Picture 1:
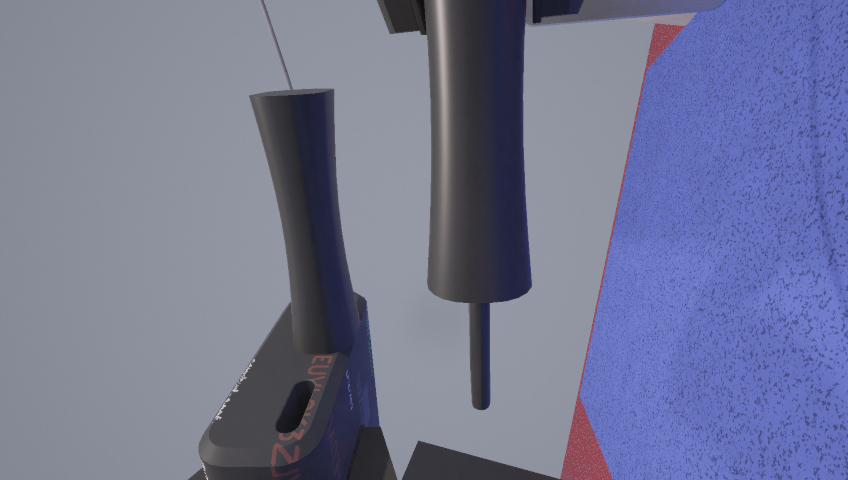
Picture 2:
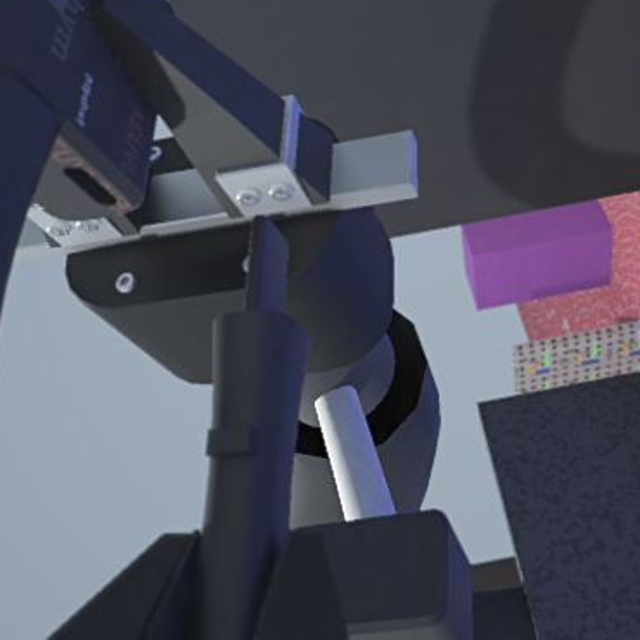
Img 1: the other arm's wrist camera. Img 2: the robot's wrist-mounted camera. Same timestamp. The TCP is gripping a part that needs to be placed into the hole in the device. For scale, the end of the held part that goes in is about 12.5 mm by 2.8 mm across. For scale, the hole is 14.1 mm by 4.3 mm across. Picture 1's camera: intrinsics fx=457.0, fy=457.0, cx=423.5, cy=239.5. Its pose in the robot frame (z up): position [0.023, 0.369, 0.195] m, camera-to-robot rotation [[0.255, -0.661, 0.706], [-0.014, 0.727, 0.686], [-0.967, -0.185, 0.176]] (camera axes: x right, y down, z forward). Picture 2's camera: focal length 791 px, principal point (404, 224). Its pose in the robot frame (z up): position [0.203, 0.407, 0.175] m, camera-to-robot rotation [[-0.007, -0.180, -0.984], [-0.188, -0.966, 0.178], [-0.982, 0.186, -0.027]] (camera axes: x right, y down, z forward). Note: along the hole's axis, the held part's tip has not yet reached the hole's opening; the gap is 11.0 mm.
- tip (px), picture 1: (479, 383)
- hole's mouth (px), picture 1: (296, 404)
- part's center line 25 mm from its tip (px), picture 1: (477, 238)
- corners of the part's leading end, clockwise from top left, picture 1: (470, 361), (485, 361), (490, 409), (472, 409)
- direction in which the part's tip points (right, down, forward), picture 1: [0.06, 0.93, 0.37]
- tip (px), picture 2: (271, 230)
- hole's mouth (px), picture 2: (91, 187)
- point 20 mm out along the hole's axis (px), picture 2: (71, 282)
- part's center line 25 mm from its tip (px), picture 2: (260, 361)
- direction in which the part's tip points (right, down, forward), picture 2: [-0.01, -0.86, 0.50]
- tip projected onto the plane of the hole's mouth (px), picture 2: (274, 180)
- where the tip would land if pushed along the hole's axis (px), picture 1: (479, 436)
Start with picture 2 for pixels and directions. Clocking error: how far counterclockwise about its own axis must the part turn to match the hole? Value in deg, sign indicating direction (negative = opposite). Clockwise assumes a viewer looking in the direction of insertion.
+1
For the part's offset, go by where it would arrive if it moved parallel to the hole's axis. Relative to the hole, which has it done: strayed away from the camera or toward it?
toward
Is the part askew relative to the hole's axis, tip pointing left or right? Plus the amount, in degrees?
1 deg right
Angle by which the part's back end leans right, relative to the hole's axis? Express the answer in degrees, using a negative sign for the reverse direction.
-1
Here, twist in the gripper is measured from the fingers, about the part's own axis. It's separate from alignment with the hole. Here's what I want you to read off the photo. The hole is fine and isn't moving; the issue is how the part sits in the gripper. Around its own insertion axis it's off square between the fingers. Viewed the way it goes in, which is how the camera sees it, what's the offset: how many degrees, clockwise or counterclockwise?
9 degrees counterclockwise
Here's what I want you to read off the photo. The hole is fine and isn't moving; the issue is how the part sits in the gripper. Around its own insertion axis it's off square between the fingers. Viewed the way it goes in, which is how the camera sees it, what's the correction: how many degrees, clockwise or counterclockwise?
9 degrees clockwise
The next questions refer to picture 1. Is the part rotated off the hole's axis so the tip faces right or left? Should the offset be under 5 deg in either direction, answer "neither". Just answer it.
neither
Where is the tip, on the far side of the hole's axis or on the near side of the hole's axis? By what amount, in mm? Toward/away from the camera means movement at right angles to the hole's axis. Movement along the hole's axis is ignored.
14.5 mm to the near side
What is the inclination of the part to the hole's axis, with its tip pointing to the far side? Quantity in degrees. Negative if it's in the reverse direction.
0
